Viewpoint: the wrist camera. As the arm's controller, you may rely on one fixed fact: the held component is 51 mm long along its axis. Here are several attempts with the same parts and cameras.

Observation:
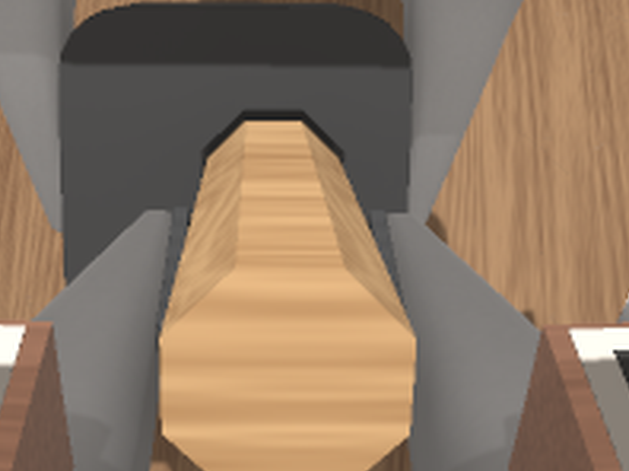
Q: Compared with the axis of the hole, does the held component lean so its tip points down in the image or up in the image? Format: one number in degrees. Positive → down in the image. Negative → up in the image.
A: 0
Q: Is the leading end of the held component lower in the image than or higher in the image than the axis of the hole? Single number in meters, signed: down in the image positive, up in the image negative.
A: 0.000
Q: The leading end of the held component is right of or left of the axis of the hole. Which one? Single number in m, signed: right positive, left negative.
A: 0.000
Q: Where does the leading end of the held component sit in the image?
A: (273, 185)

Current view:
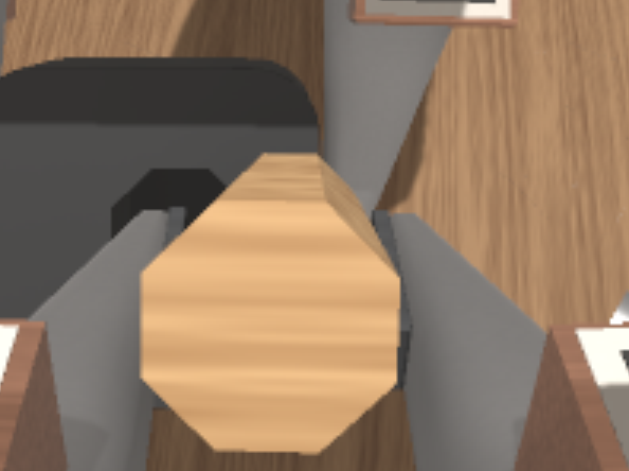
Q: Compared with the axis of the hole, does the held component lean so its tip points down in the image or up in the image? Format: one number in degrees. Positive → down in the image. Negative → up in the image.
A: 6
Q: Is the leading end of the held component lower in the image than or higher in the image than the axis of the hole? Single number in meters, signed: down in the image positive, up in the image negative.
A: -0.003
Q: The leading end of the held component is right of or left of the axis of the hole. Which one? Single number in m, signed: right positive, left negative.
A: 0.012
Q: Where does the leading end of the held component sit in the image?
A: (289, 218)

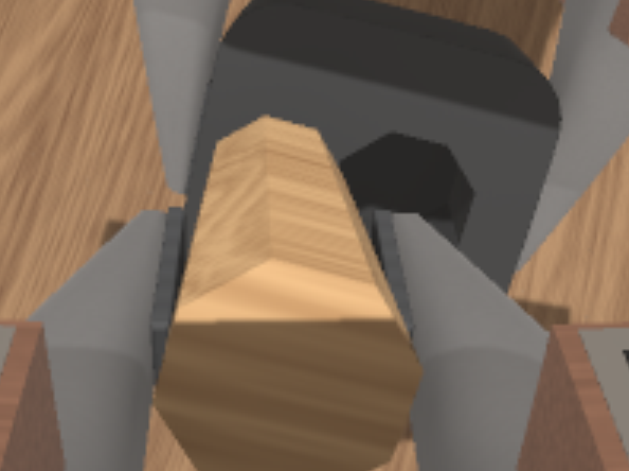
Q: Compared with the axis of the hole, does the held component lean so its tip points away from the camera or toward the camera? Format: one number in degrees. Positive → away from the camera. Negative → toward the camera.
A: 7
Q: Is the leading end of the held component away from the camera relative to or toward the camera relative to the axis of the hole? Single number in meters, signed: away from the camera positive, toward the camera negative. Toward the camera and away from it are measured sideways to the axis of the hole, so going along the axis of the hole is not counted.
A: -0.003
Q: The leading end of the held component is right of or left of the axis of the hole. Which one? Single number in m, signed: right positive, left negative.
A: -0.014
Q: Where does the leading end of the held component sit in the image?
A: (273, 185)
